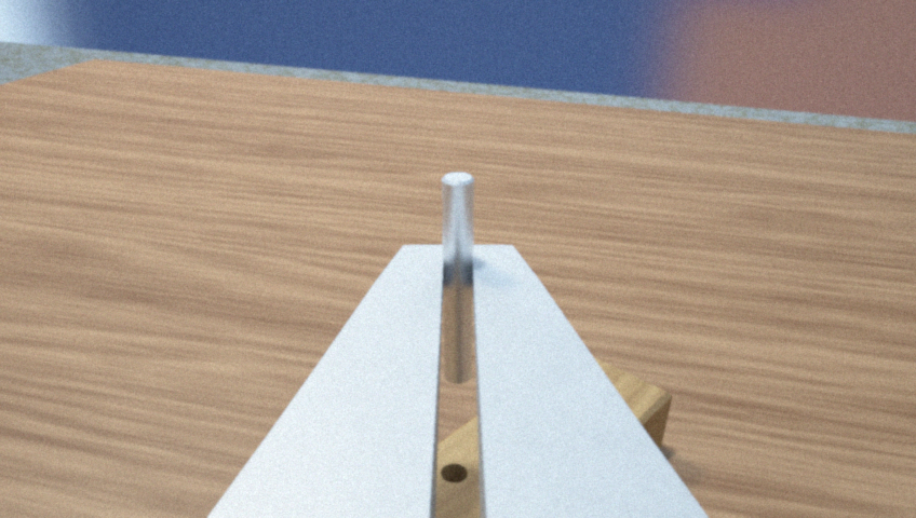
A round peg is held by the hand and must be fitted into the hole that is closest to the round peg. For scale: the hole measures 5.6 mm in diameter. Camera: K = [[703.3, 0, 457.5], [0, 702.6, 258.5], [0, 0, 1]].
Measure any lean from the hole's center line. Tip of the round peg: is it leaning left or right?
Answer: Right.
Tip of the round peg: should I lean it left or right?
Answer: Left.
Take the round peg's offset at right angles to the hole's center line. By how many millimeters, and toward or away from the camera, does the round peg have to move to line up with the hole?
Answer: 1.6 mm toward the camera.
